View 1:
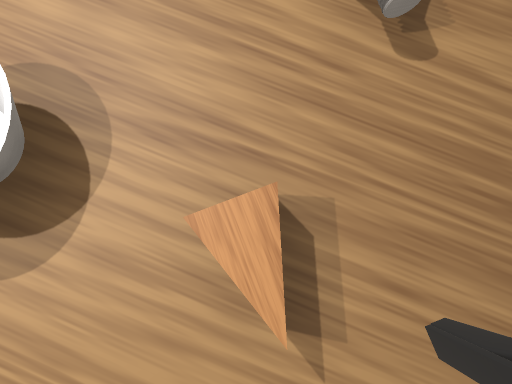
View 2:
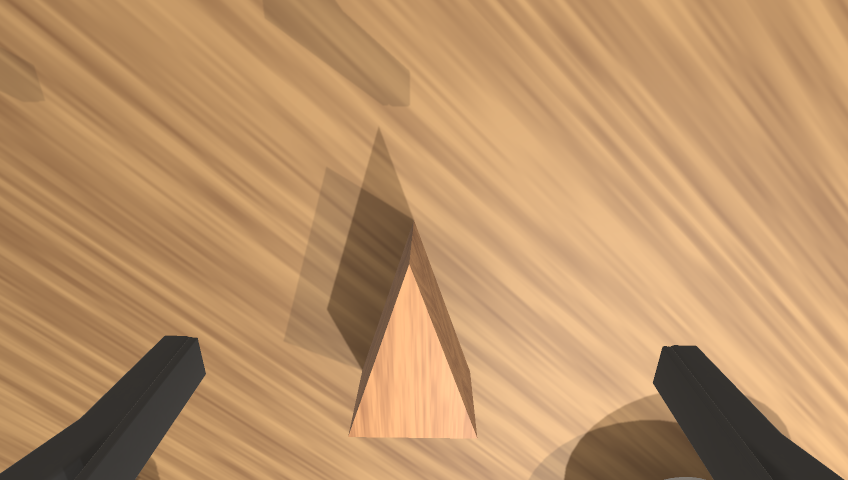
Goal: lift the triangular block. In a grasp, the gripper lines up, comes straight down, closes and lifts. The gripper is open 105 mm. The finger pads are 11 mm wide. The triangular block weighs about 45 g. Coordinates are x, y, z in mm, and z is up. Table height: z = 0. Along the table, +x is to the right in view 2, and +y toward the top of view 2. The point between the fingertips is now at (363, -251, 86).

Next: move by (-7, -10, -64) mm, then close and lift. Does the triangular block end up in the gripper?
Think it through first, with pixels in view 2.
Open fingertips: (270, 268) and (555, 272)
Their height above the table: 22 mm
Way in: clear.
The fingers overlap it by 17 mm from their tips.
Width at the pads: 10 mm
Once gripped, the pads press on it about 20° from head-on.
Weight: about 45 g
Center of mass: (413, 353), 39 mm horizontally from the middle of where it's gripped
The pads can hold that.
Answer: Yes.

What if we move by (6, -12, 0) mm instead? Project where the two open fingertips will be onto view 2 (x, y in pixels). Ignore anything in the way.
(237, 393) and (673, 402)

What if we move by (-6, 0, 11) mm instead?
(152, 387) and (652, 397)
